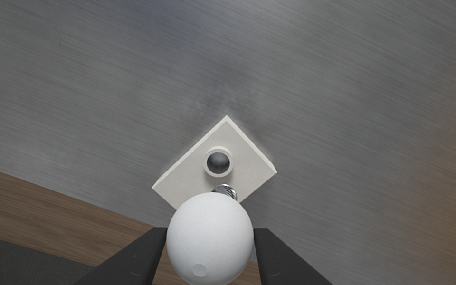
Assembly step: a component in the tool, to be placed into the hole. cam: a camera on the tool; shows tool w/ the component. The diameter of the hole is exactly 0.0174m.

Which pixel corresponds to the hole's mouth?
[218, 163]
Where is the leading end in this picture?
[224, 196]
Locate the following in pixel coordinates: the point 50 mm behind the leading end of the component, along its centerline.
[204, 254]
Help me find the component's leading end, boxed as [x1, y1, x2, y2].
[212, 184, 236, 207]
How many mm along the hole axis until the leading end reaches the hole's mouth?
30 mm
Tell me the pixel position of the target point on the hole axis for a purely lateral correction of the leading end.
[215, 180]
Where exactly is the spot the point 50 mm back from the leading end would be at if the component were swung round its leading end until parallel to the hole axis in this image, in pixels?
[220, 260]
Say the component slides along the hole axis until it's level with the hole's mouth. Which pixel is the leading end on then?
[225, 176]
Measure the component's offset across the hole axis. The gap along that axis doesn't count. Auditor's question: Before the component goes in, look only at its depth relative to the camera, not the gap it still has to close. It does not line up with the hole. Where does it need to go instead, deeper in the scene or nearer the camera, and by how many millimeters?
Nearer the camera, 10 mm
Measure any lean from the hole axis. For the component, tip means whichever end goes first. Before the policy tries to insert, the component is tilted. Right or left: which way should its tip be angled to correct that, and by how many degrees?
Left, 7 degrees
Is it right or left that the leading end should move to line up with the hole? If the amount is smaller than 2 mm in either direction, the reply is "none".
Left
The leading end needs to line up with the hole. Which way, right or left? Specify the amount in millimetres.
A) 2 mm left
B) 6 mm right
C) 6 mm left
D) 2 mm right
C
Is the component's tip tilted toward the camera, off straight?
No.
